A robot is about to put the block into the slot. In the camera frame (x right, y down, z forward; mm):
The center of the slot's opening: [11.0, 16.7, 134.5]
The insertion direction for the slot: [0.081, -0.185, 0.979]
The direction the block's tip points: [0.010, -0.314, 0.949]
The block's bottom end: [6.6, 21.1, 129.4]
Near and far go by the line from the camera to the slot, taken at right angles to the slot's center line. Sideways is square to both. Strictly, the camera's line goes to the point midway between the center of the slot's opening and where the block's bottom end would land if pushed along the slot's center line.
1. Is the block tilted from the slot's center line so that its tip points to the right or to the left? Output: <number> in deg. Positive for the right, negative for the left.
-4
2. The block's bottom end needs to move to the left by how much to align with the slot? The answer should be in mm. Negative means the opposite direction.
-4
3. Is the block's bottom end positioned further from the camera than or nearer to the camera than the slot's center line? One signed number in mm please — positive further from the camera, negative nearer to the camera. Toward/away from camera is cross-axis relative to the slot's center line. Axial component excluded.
3
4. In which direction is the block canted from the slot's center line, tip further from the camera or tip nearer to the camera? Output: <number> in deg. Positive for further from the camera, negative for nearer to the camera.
-7
